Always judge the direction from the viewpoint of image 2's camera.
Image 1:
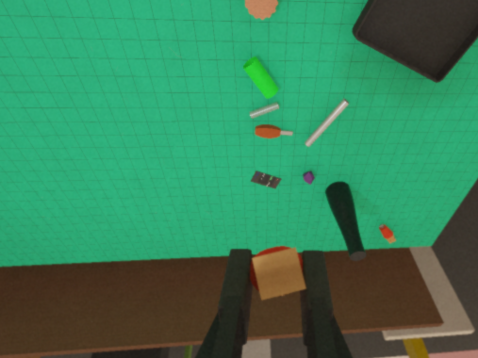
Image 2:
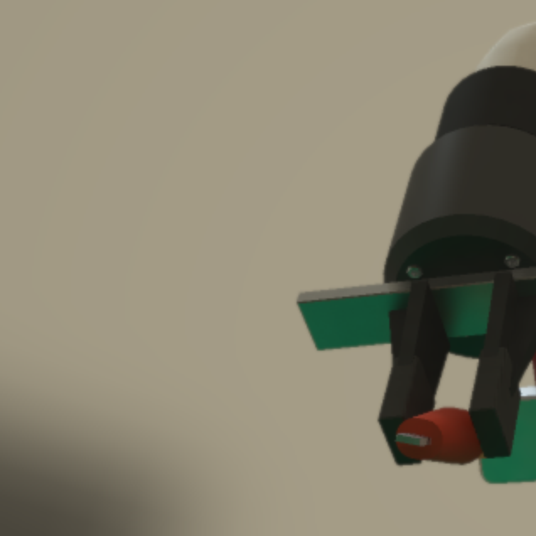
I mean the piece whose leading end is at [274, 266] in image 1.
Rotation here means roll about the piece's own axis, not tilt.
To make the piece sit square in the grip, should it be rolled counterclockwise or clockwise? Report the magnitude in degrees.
Counterclockwise, 15 deg

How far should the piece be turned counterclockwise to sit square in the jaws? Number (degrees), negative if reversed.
15
